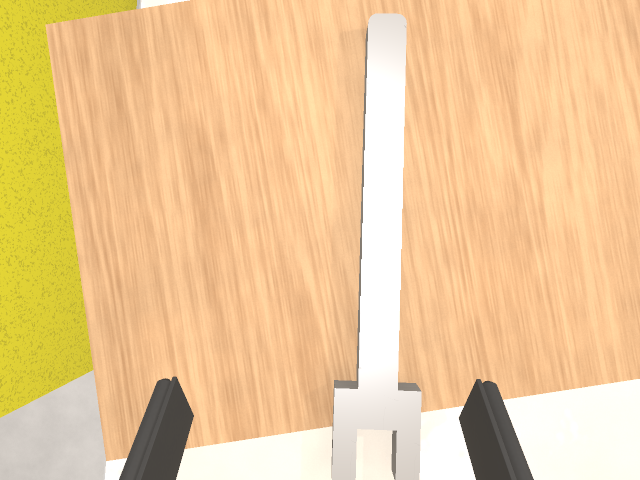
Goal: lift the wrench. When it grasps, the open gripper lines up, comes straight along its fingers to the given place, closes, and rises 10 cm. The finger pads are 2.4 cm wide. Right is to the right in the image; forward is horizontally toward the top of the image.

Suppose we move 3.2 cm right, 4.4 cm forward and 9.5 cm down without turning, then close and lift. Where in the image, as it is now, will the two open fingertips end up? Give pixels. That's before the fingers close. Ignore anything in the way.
(303, 255) and (458, 255)

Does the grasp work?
Yes

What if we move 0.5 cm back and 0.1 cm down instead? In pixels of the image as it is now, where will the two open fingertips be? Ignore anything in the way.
(187, 411) and (465, 414)

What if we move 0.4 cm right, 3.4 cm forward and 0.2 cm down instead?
(202, 288) and (476, 289)
